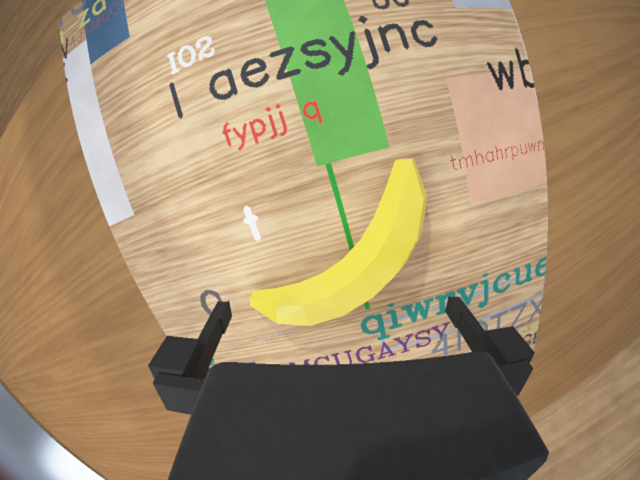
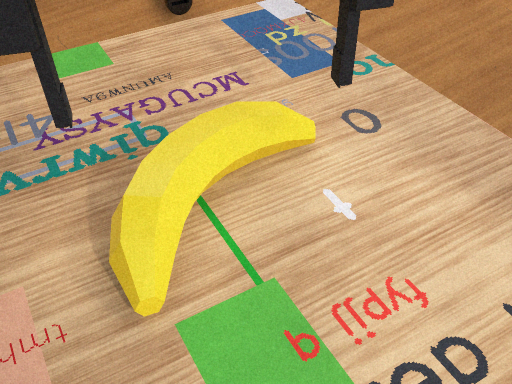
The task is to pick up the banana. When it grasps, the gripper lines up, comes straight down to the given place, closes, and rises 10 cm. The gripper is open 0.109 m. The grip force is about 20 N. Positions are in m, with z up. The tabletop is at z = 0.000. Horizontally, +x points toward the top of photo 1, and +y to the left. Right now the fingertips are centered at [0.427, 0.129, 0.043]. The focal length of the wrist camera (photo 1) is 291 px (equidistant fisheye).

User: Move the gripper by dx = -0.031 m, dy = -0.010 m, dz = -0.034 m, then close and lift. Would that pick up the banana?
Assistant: No.

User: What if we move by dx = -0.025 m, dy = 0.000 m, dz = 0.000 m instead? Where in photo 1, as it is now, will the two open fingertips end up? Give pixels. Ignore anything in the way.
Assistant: [238, 346] and [436, 341]
